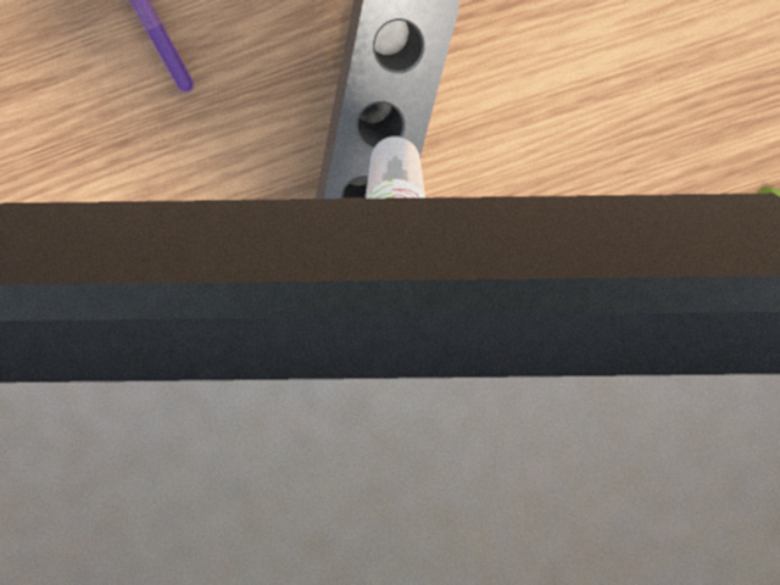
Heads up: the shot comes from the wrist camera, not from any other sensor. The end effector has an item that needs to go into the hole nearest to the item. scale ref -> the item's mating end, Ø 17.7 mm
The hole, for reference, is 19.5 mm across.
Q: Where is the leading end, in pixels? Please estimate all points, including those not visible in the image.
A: (395, 160)
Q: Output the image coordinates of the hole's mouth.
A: (380, 126)
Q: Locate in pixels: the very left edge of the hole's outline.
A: (358, 127)
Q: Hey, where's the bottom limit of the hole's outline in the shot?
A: (380, 148)
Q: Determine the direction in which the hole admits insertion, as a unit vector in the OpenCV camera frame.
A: [-0.10, -0.46, 0.88]
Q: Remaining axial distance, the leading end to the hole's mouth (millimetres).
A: Hard to tell from nearly end-on: about 36 to 67 mm. A side view would help.
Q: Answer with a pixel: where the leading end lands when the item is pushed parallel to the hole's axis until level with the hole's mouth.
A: (382, 126)
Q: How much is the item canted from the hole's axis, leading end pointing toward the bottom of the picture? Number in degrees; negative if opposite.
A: 1.6
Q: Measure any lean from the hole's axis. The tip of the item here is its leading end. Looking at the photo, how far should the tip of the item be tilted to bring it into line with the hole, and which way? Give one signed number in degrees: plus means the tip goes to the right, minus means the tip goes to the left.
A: -5.9°
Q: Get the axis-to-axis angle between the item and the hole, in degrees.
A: 6.1°
